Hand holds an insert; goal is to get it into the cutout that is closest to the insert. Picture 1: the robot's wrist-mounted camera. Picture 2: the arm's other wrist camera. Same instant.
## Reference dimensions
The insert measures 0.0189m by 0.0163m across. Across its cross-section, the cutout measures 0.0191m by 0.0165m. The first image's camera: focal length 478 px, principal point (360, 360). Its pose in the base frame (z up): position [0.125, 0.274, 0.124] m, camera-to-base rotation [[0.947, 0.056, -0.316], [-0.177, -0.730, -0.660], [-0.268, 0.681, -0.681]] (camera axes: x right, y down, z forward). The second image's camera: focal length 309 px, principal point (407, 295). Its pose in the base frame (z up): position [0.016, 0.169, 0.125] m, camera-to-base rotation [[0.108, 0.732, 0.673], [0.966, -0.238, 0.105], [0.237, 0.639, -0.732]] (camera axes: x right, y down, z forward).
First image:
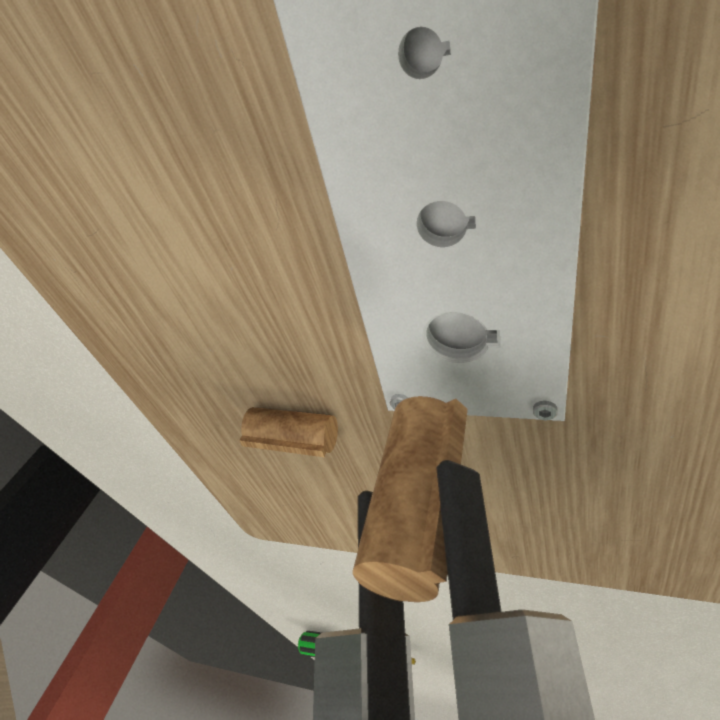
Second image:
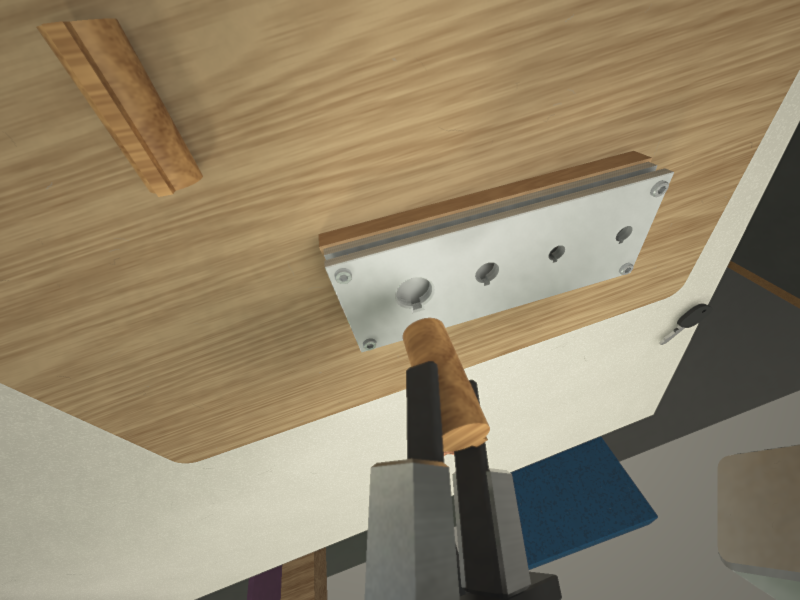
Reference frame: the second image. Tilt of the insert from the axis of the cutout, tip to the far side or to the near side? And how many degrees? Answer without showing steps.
1° to the near side
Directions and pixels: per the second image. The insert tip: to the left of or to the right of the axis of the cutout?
Left
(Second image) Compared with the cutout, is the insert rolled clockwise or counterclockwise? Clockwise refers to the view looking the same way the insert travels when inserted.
Counterclockwise
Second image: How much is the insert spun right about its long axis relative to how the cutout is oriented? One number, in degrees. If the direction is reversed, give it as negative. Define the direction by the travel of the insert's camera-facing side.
-34
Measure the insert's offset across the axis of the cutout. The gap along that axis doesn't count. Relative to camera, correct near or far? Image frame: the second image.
Far
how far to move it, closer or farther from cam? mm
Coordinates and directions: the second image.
farther, 4 mm
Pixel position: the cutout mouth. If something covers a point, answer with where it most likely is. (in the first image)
(455, 338)
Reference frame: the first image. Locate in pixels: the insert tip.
(426, 419)
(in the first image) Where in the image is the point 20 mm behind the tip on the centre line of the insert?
(412, 490)
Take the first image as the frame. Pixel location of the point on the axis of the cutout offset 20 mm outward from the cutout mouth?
(444, 391)
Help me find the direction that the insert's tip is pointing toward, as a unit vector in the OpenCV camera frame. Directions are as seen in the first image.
[0.25, -0.68, 0.69]
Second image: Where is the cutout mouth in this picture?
(415, 293)
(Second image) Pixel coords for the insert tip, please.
(423, 333)
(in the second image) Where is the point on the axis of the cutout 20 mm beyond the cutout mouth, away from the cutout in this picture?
(427, 325)
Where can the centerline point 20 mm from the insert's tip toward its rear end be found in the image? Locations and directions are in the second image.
(440, 378)
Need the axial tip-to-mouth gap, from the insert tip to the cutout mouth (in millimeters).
26
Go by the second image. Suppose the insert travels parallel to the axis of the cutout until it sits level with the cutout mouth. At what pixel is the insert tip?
(407, 289)
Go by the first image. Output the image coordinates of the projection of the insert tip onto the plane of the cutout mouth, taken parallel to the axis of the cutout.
(443, 347)
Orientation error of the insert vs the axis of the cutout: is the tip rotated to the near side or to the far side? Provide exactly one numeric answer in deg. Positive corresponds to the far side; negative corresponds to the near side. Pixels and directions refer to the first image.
0
